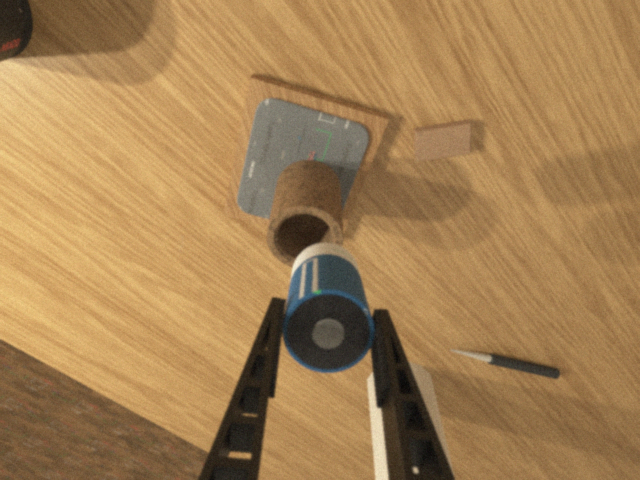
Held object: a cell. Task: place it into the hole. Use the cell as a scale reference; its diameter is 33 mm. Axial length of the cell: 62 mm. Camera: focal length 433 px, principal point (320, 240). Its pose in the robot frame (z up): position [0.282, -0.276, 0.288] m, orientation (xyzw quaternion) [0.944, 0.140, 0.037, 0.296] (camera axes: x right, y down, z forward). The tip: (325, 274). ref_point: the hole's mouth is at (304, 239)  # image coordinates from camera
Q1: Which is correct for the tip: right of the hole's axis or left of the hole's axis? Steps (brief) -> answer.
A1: Tip at (325, 274), hole at (304, 239)
Gap along the axis ≈ 46.8 mm
Pushed straight in, it lands at (325, 223)
Its miss has a component of 20.3 px right
Scale that way ≈ 1.7 px/mm
Offset = 20.3 / 1.7 = 11.9 mm
Answer: Right

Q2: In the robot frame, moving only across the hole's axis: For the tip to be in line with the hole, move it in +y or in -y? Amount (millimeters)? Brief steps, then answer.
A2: Move right ≈ -11.9 mm, along [0.97, 0.25, 0.00]
Move away from the camera ≈ 12.0 mm, along [0.25, -0.97, 0.00]
y: -11.9 × 0.25 + 12.0 × -0.97 = -14.6 mm
Answer: -y, 14.6 mm

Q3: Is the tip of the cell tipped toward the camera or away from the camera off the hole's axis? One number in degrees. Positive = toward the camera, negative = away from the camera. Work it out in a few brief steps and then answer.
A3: If it were straight, the cell would be seen about 39° from end-on
It's seen about 20° from end-on
Its tail end leans 39 - 20 = 19° toward the camera, so its tip points away from the camera
Answer: -19

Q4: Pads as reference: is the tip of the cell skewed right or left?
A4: Right

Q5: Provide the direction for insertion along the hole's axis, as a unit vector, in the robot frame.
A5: [0.00, 0.00, -1.00]

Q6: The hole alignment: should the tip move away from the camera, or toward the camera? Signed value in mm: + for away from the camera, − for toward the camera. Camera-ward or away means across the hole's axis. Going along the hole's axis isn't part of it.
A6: 12.0

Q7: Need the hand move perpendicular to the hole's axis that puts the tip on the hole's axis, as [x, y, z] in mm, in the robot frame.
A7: [-8.6, -14.5, 0.0]
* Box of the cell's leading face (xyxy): [292, 242, 358, 305]
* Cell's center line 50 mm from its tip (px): (327, 319)
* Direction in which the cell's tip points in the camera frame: [0.00, -0.26, 0.96]
